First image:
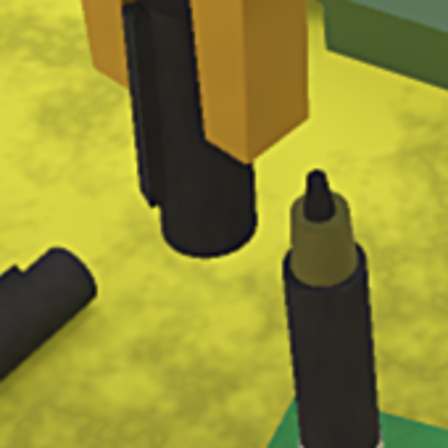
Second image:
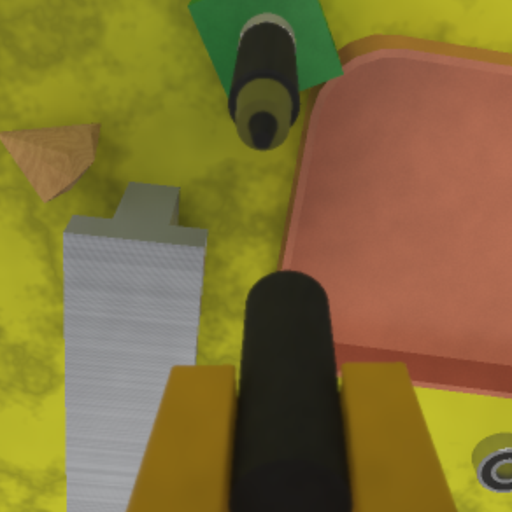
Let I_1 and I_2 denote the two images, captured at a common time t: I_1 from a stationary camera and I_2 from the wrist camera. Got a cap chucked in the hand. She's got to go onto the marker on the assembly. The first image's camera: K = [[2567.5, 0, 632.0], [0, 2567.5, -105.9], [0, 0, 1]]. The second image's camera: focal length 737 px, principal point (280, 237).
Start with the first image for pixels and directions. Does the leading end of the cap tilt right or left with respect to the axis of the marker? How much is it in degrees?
Left, 2 degrees
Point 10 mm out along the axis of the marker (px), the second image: (261, 163)
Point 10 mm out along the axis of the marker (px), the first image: (312, 129)
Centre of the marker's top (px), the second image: (262, 140)
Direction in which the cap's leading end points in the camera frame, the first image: [-0.04, 0.80, 0.60]
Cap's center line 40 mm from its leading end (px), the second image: (290, 480)
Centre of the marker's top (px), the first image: (316, 176)

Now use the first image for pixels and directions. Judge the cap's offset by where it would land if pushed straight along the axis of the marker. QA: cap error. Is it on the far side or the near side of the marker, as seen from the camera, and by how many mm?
Near side, 18.8 mm
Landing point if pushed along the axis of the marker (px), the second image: (286, 270)
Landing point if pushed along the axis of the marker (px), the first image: (217, 281)
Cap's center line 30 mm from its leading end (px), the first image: (197, 66)
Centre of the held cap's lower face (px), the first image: (209, 226)
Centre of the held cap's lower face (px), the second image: (287, 306)
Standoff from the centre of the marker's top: 11.7 mm

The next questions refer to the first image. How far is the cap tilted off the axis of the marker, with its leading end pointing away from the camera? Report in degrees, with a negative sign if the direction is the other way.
-2

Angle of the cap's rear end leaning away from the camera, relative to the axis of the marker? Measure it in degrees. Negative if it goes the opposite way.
2

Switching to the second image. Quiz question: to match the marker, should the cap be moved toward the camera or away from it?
Toward it

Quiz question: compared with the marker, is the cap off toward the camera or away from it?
Away from it
